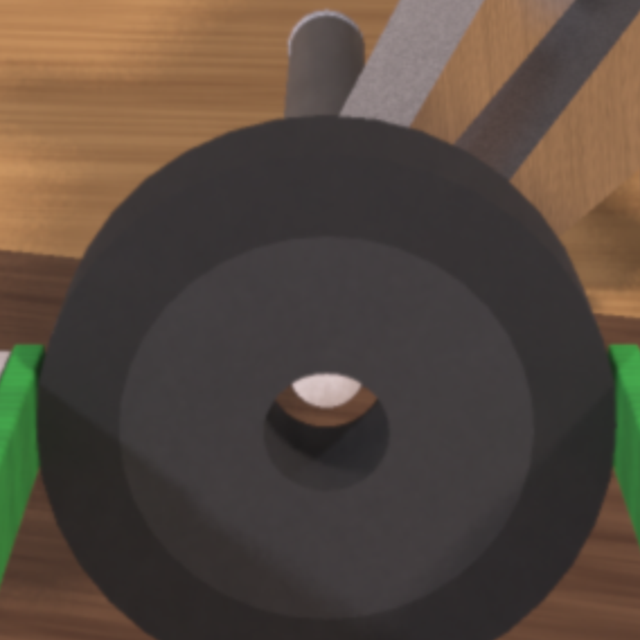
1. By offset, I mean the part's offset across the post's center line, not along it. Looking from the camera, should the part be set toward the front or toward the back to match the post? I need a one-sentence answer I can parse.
It should be set toward the back.
